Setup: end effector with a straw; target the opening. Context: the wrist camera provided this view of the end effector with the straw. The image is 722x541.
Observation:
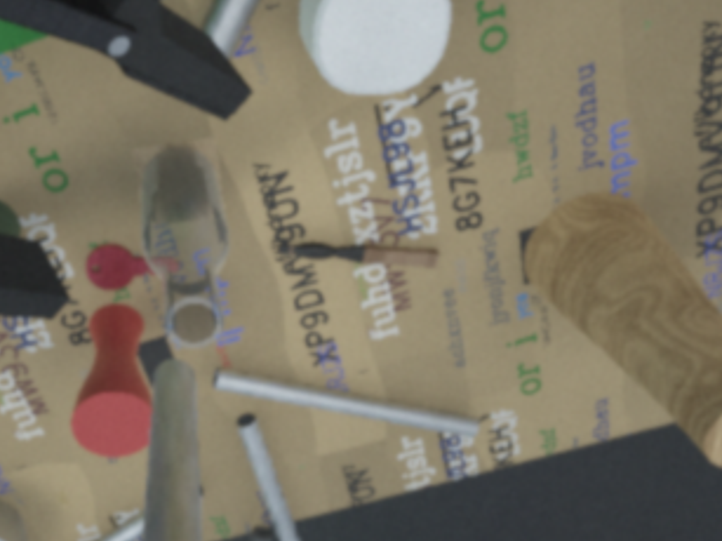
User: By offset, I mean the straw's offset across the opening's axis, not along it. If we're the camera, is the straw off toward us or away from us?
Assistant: away from us
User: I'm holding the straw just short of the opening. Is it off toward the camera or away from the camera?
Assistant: It's off away from the camera.
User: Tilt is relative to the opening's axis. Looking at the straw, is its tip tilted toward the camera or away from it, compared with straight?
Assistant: away
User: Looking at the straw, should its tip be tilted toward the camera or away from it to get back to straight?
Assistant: toward
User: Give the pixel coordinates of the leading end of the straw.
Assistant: [174, 378]
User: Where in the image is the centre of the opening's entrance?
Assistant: [194, 323]
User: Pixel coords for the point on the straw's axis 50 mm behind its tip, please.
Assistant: [173, 477]
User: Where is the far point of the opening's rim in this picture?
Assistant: [195, 343]
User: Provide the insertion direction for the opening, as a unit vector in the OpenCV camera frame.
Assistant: [-0.05, -0.48, 0.88]
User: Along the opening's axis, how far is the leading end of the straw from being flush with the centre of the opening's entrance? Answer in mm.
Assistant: 25.8 mm
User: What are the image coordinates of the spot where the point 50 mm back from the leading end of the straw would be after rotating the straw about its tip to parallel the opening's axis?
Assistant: [181, 507]
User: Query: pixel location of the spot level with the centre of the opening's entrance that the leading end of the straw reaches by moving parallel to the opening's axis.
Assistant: [172, 330]
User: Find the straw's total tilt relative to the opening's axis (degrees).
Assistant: 9°
